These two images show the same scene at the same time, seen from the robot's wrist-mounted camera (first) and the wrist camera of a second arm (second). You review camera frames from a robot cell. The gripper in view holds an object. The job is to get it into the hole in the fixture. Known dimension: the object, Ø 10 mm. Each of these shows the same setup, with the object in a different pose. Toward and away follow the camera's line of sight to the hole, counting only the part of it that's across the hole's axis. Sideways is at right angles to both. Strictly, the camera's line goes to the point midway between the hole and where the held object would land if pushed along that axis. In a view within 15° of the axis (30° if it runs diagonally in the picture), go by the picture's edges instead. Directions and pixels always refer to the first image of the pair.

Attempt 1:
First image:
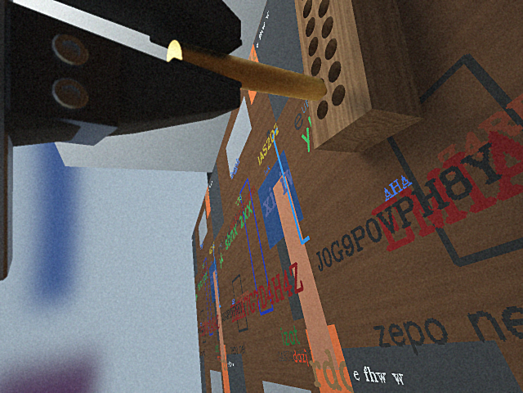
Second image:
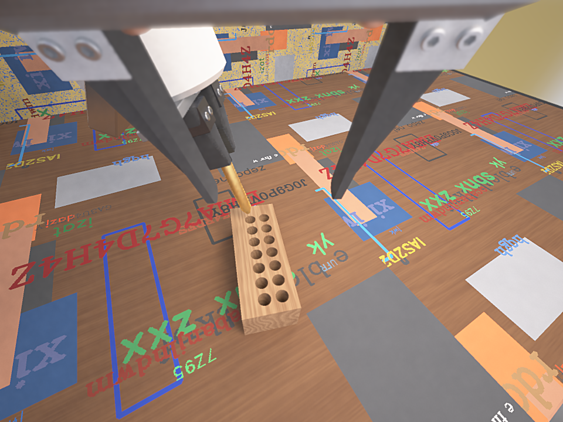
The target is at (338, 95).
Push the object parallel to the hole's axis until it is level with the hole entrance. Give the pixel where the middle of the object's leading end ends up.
(340, 94)

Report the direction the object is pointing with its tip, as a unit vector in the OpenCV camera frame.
[0.74, -0.14, 0.66]

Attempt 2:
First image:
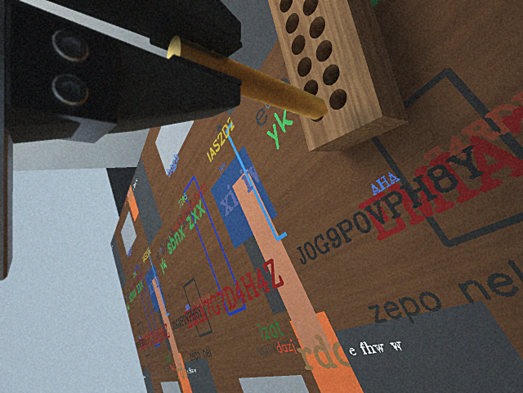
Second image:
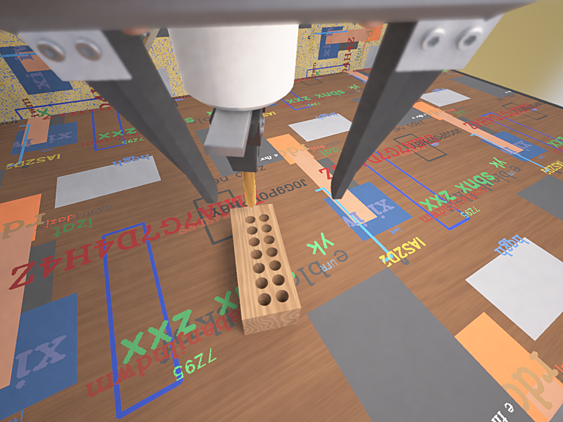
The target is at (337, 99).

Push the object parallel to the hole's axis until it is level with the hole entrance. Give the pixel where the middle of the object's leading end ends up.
(337, 113)

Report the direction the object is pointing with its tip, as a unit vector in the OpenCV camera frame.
[0.75, 0.00, 0.67]

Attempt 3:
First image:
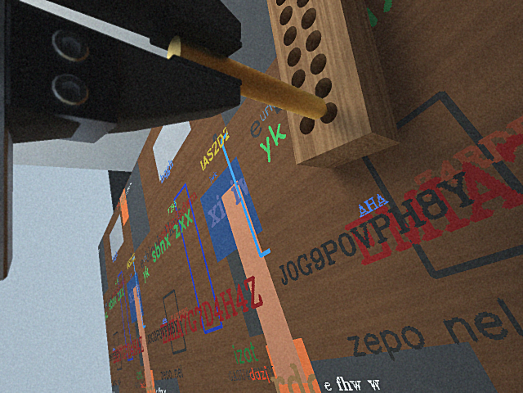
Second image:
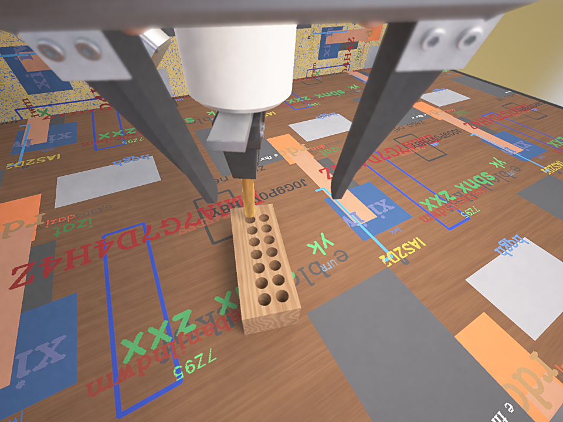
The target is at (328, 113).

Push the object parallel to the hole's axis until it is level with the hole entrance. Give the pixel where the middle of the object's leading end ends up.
(328, 113)

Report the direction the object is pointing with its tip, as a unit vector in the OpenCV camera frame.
[0.75, 0.00, 0.67]

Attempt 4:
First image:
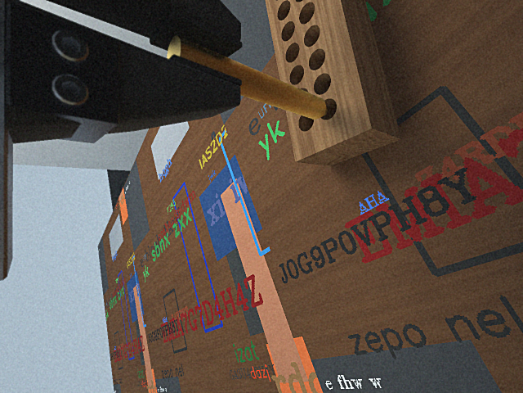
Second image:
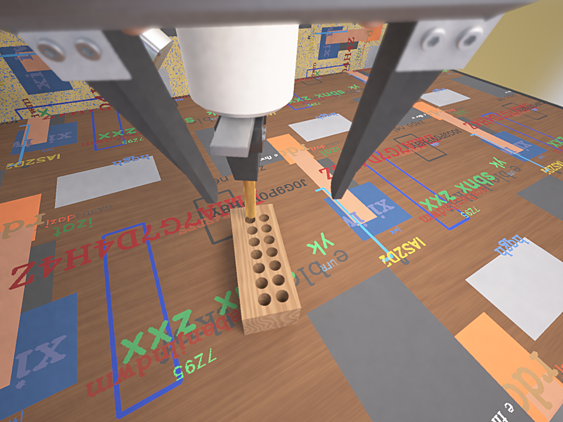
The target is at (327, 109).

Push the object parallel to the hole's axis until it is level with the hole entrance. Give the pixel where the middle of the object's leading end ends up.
(325, 112)

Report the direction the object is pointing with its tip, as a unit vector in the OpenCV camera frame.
[0.75, 0.00, 0.67]
